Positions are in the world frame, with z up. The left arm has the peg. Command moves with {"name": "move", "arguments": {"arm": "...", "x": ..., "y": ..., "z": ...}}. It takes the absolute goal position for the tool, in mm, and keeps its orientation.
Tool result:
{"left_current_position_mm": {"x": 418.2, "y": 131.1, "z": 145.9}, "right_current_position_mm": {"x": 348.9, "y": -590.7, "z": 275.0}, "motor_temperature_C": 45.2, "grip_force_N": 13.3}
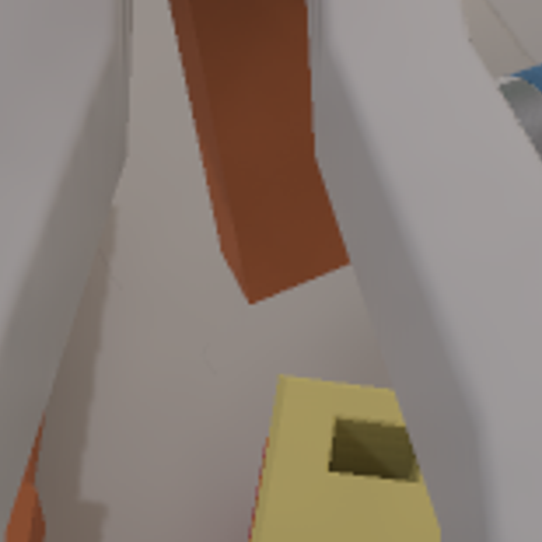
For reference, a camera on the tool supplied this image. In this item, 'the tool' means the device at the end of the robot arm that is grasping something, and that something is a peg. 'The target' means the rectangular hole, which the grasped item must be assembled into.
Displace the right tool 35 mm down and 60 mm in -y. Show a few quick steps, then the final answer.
Now at {"x": 348.9, "y": -590.7, "z": 275.0}
Move by {"x": 0.0, "y": -60.0, "z": -35.0}
x: 348.9 + 0.0 = 348.9
y: -590.7 - 60.0 = -650.7
z: 275.0 - 35.0 = 240.0
Answer: {"name": "move", "arguments": {"arm": "right", "x": 348.9, "y": -650.7, "z": 240.0}}
